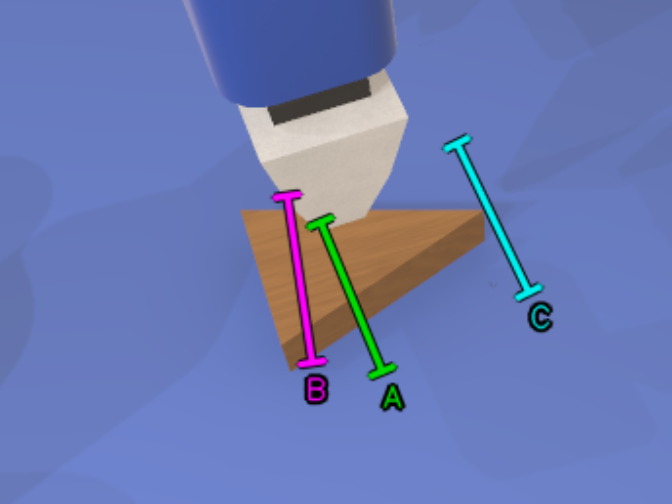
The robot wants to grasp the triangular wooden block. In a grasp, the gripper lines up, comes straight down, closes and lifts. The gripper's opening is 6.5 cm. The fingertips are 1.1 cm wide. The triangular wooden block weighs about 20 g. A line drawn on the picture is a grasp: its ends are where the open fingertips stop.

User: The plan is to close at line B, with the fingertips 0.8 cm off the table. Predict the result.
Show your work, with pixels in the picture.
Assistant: Open fingertips: (287, 195) and (312, 362)
Way in: clear.
The fingers overlap it by 0.9 cm from their tips.
Width at the pads: 5.1 cm
Once gripped, the pads press on it about 20° from head-on.
Weight: about 20 g
Center of mass: (340, 268), 1.4 cm horizontally from the middle of where it's gripped
The pads can hold that.
Answer: It's held firmly, and lifts cleanly.
